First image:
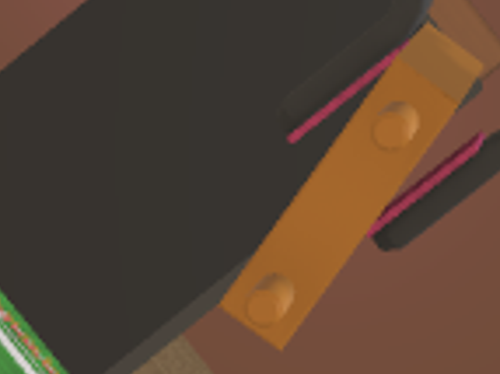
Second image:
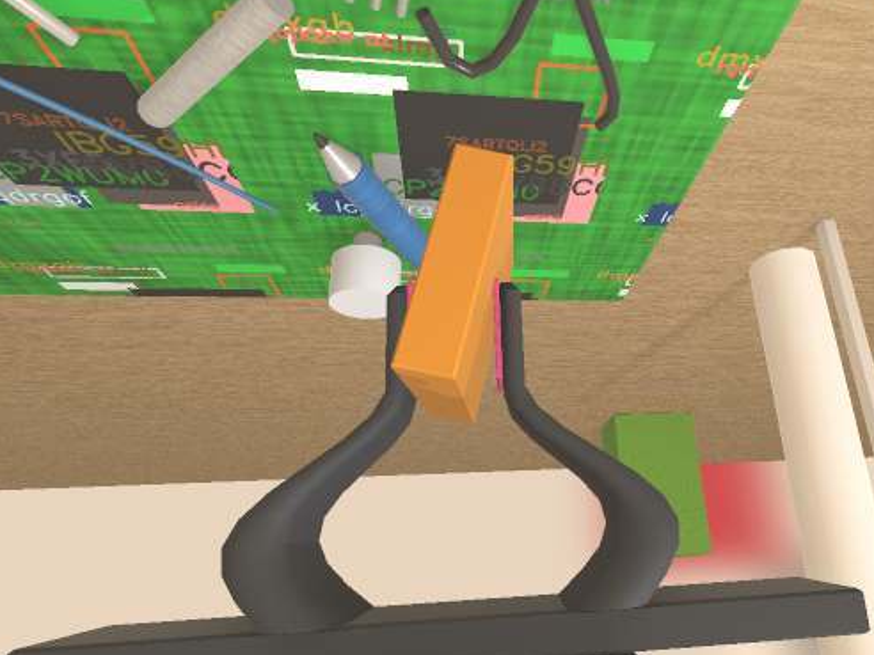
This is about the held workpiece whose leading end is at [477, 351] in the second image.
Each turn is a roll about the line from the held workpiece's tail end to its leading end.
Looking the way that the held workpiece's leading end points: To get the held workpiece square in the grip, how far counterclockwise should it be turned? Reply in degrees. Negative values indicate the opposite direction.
15
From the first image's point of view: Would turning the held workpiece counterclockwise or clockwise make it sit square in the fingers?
Clockwise
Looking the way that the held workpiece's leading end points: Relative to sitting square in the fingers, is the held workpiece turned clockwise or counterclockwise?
Clockwise
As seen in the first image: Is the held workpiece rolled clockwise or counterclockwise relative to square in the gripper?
Counterclockwise
